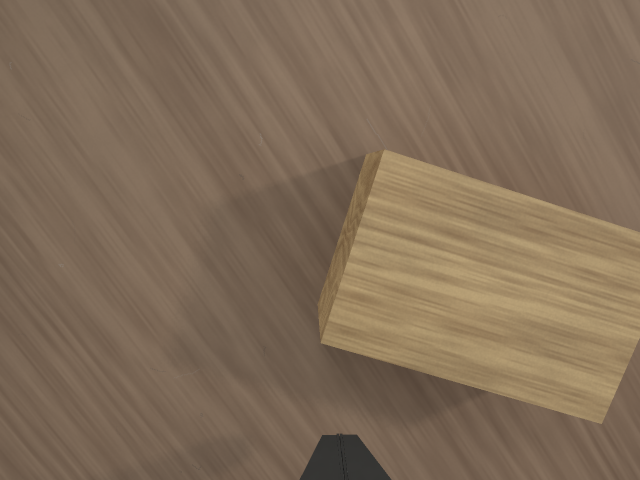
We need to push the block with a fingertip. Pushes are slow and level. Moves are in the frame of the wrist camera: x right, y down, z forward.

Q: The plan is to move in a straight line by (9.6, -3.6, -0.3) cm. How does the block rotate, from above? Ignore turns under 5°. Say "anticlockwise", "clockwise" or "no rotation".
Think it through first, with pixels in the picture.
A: The push goes from (339, 445) to (613, 345).
In the picture, it goes mostly right.
The center of mass is at (474, 278). Projected to the push's height, it's at (483, 284).
The push's line passes below the center of mass.
Pushing right, below the center of mass, turns it counterclockwise.
Answer: anticlockwise

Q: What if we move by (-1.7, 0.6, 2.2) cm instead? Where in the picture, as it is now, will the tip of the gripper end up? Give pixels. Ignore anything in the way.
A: (294, 434)
